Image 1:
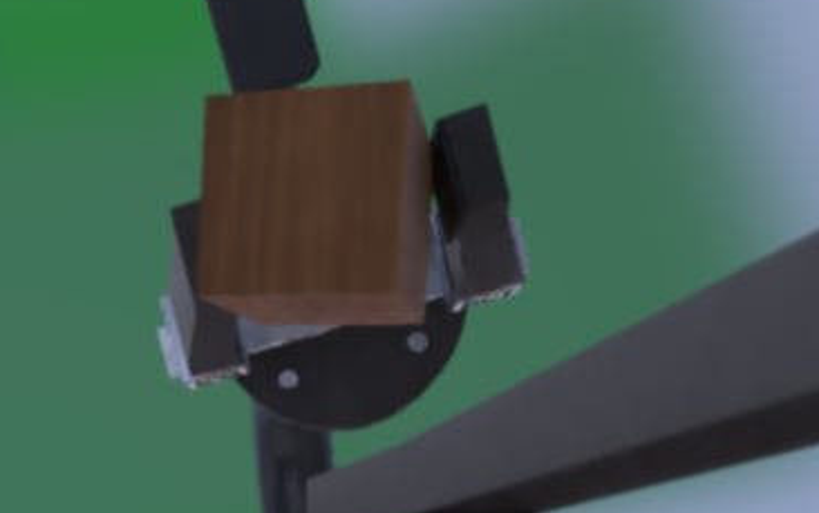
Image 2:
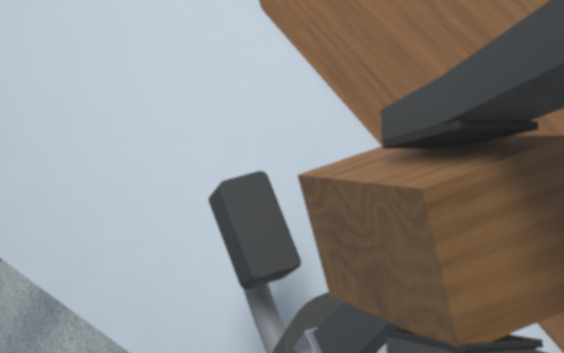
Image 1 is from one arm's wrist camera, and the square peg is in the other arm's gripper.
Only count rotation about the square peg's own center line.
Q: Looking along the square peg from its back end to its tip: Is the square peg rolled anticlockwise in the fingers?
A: Yes
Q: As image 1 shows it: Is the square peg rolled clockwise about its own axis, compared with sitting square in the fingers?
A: Yes
